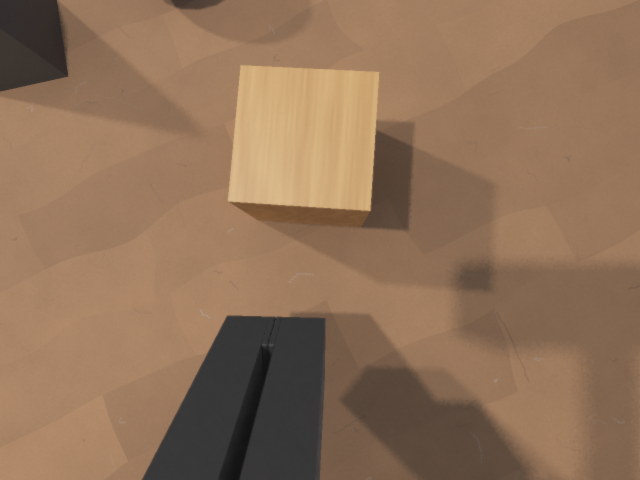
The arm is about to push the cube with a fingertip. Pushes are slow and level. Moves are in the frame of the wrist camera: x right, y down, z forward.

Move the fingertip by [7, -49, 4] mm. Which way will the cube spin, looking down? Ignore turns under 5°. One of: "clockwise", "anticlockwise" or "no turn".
no turn

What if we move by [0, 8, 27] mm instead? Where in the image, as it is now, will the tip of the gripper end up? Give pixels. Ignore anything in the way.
[285, 345]

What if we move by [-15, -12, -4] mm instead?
[226, 307]

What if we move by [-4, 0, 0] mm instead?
[264, 344]

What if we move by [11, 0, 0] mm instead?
[313, 344]

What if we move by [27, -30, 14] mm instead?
[361, 245]

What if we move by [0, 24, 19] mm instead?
[283, 396]
